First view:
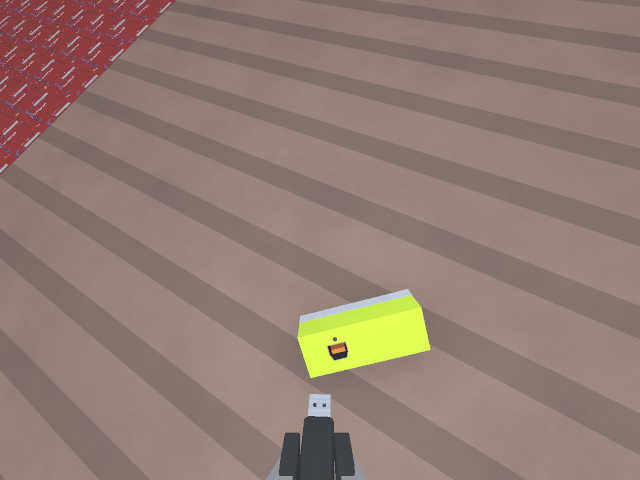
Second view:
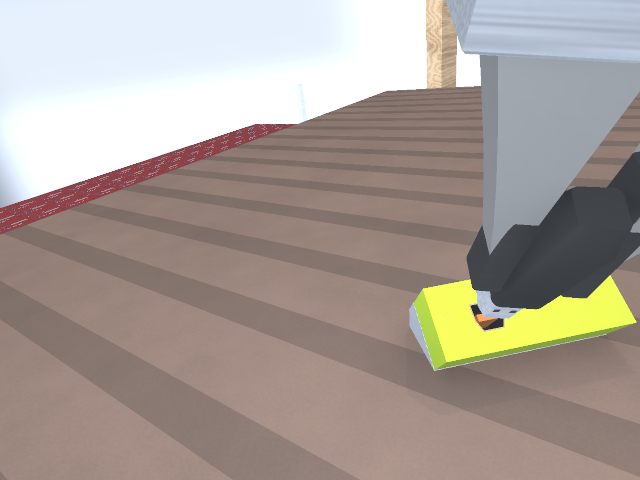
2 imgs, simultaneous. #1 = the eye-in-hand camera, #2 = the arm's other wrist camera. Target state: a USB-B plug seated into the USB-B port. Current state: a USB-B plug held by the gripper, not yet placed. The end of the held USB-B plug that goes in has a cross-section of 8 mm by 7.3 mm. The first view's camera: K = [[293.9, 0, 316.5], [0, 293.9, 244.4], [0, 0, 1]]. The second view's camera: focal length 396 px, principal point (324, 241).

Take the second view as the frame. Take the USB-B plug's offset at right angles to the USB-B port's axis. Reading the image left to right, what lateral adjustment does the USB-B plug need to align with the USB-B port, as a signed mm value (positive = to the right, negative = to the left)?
+9 mm
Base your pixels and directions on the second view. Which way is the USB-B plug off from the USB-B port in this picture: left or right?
left
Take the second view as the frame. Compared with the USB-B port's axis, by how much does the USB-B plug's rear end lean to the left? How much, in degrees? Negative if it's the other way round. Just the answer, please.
2
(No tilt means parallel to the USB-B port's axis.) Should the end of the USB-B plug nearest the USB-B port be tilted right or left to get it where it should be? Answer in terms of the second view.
left
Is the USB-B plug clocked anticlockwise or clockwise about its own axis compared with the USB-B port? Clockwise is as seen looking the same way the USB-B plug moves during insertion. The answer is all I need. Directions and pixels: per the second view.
Clockwise
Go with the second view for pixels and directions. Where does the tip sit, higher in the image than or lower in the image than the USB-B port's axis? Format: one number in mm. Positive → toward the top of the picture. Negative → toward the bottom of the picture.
-4
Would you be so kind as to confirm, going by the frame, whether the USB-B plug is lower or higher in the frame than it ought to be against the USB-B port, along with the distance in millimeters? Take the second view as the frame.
Lower, 4 mm
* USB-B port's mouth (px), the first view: (338, 351)
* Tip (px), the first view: (320, 401)
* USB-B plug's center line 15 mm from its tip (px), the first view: (318, 434)
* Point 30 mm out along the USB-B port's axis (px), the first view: (343, 398)
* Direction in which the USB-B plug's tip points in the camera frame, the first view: [0.05, -0.24, 0.97]
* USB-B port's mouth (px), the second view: (488, 315)
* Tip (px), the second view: (494, 303)
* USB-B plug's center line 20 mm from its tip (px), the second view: (529, 271)
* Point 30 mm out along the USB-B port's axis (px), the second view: (535, 279)
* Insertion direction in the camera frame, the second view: [0.01, 0.45, 0.89]
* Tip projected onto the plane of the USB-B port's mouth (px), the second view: (460, 330)
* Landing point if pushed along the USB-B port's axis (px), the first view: (320, 361)
